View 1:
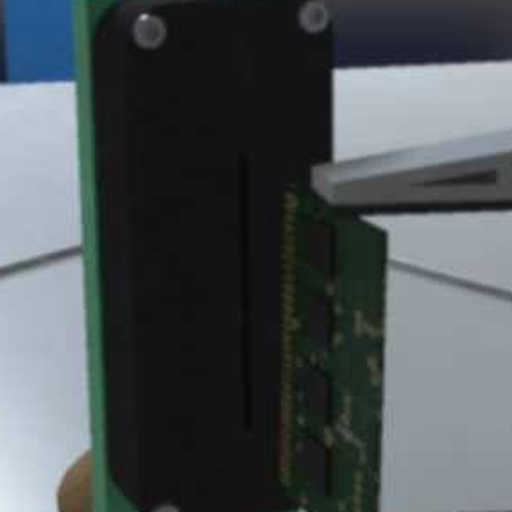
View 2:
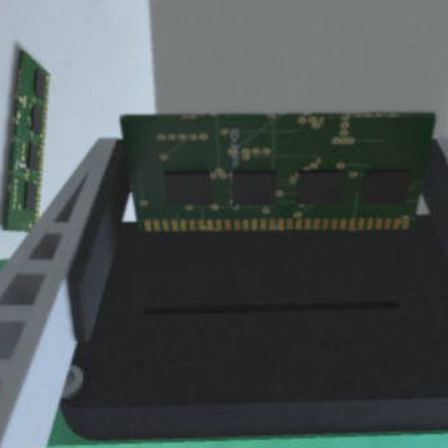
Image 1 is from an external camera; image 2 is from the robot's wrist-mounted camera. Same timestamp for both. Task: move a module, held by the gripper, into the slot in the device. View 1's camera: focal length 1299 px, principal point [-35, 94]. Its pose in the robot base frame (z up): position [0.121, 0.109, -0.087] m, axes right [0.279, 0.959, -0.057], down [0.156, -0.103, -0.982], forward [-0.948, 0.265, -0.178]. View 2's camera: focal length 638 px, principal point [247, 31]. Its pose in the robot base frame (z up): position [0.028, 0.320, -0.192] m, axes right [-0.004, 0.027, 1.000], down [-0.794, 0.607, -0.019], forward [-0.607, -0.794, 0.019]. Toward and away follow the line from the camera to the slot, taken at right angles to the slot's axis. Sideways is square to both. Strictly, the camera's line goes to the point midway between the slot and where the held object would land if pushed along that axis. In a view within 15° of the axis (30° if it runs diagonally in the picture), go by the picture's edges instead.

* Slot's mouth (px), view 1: [245, 296]
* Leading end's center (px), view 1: [286, 338]
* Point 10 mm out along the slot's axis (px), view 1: [268, 311]
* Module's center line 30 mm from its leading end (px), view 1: [366, 398]
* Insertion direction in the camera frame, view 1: [-0.28, -0.16, 0.95]
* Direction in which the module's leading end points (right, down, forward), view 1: [-0.23, -0.17, 0.96]
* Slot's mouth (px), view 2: [273, 307]
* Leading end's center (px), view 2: [275, 228]
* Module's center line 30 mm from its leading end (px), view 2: [277, 131]
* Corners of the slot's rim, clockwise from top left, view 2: [148, 307], [396, 300], [398, 308], [147, 315]
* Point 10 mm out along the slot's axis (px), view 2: [274, 285]
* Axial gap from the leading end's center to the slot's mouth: 25.6 mm
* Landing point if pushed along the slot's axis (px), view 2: [272, 289]
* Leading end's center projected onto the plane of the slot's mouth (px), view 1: [225, 299]
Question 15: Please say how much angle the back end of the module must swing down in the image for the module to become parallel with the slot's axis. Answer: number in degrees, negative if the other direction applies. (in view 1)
-2.1
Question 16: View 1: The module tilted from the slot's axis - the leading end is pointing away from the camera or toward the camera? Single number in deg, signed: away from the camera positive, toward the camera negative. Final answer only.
2.1
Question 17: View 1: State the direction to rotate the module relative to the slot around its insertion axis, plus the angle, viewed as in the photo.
counterclockwise, 1.5°
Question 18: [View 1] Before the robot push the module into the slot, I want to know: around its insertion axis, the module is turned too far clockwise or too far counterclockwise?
Too far clockwise
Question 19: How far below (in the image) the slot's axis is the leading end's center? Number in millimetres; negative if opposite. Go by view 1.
2.8
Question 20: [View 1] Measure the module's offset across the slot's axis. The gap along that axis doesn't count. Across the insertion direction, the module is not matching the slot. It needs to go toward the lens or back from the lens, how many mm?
Back from the lens, 4.0 mm.
